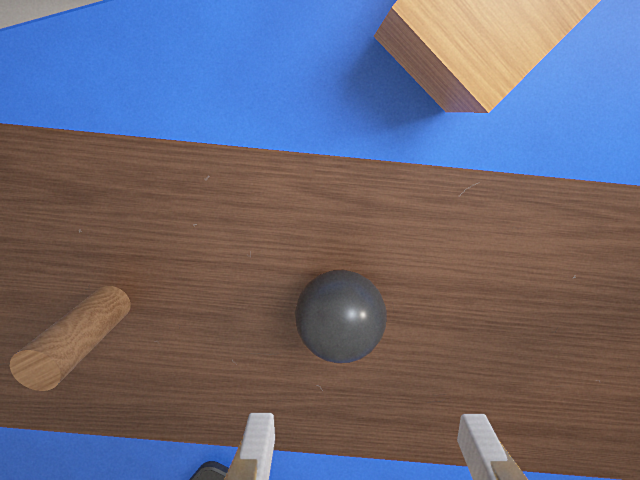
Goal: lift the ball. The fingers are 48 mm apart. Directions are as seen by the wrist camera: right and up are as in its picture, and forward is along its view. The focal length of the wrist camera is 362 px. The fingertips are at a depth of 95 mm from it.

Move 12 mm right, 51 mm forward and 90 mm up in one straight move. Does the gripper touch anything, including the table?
No

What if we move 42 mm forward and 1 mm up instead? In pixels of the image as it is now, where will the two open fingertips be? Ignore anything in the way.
(288, 365) and (415, 366)

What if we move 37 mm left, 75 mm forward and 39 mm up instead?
(214, 260) and (316, 260)

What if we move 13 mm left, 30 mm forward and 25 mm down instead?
(246, 454) and (385, 455)

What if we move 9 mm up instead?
(274, 393) and (458, 393)
